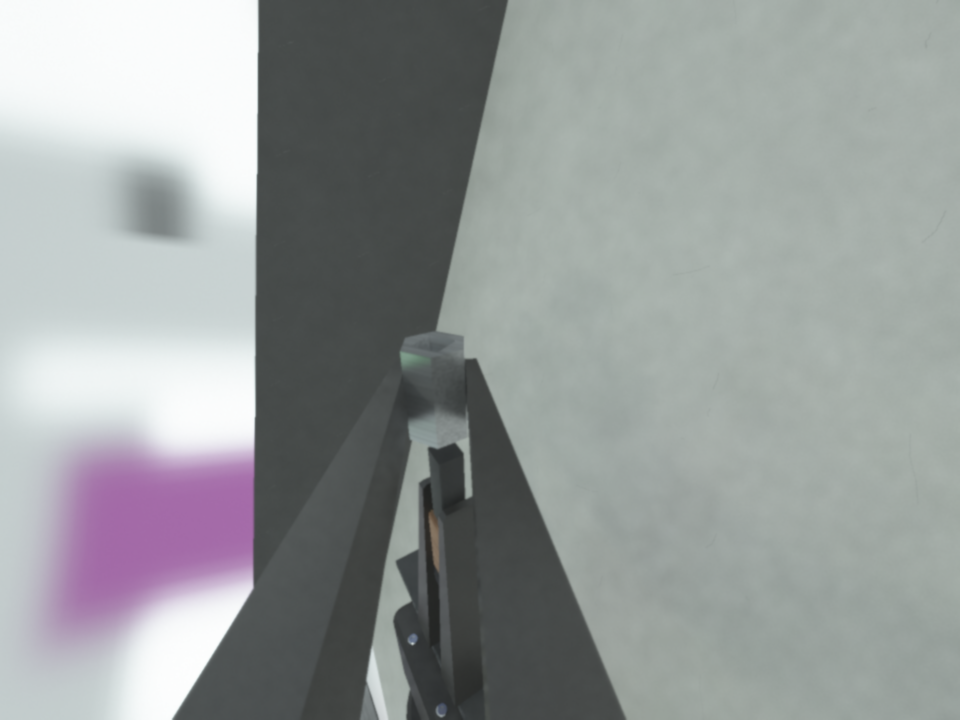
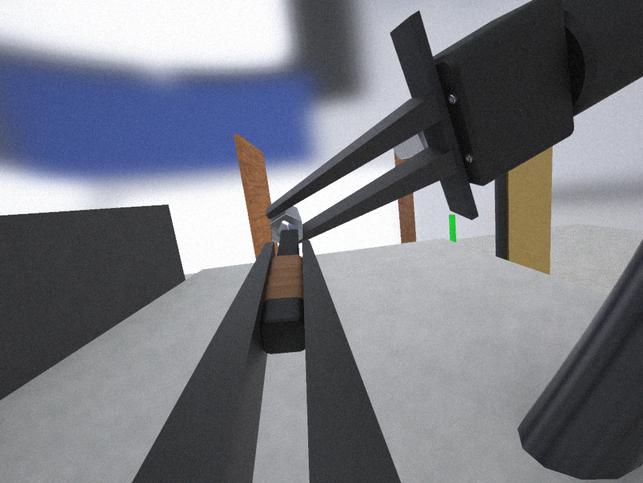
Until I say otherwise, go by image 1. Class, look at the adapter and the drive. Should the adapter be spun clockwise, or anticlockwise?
clockwise

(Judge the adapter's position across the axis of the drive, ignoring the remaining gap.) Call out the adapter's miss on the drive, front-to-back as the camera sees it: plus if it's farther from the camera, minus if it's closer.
+1.5 mm

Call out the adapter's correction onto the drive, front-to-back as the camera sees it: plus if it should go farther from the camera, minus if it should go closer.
-1.5 mm

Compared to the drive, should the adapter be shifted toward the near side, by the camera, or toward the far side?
Toward the near side, 1.5 mm.

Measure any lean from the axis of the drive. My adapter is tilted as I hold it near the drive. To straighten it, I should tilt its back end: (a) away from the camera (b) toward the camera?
b

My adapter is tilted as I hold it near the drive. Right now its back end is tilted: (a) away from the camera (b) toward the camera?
a

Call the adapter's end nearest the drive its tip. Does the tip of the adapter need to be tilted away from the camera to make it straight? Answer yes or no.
yes

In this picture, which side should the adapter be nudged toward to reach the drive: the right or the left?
It should be nudged toward the right.
